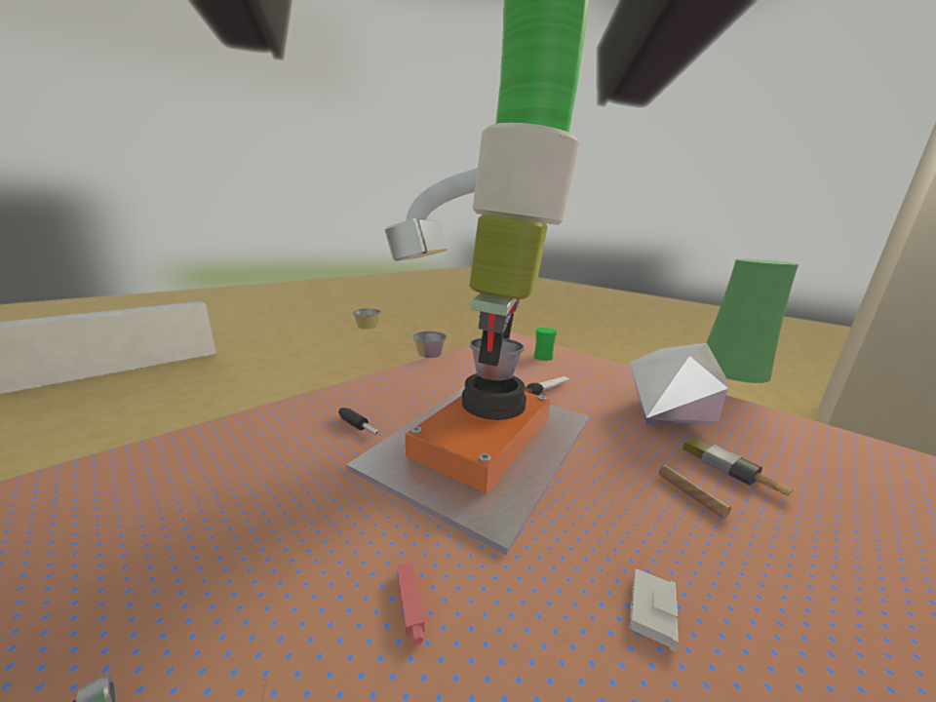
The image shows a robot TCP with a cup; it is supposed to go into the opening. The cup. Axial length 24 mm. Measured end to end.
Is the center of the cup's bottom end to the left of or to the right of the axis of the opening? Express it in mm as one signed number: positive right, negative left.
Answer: -1

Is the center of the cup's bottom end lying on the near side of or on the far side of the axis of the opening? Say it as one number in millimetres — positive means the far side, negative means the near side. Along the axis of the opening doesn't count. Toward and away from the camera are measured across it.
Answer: 3

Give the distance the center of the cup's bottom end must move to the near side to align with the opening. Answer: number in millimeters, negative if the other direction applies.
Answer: 3

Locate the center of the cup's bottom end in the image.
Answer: (494, 373)

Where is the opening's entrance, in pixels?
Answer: (494, 383)

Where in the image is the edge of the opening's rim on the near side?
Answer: (494, 393)

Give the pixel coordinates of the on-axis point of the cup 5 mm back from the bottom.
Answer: (495, 367)

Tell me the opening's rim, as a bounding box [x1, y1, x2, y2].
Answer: [471, 373, 518, 393]

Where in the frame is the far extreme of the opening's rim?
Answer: (495, 374)

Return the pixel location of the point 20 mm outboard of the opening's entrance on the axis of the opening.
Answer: (496, 359)

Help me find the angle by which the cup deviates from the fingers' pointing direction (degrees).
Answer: 5.9 degrees

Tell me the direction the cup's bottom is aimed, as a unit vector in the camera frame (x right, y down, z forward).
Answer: [-0.05, 0.95, 0.29]

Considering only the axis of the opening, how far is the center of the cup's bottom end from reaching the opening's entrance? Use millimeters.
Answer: 7 mm

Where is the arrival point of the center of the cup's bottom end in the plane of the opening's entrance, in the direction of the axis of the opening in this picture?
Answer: (494, 381)
